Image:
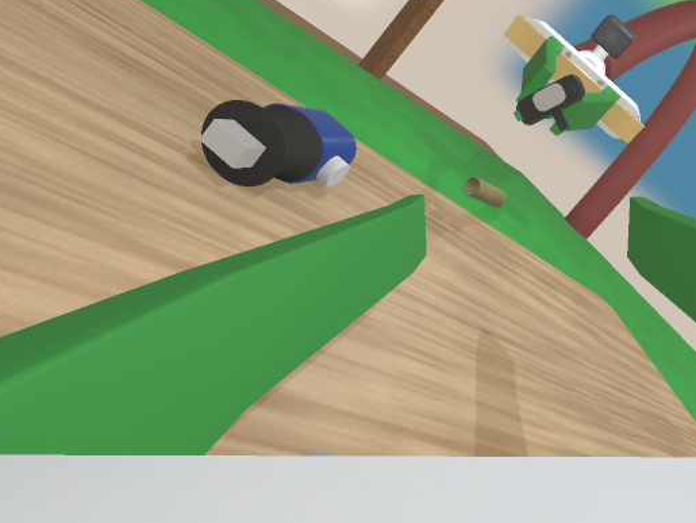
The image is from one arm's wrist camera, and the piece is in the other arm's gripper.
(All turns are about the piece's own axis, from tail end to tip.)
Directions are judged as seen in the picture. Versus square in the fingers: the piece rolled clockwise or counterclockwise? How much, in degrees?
clockwise, 22 degrees
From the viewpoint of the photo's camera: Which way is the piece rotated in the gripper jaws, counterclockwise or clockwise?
clockwise
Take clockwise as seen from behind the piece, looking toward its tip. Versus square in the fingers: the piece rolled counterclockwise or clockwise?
counterclockwise
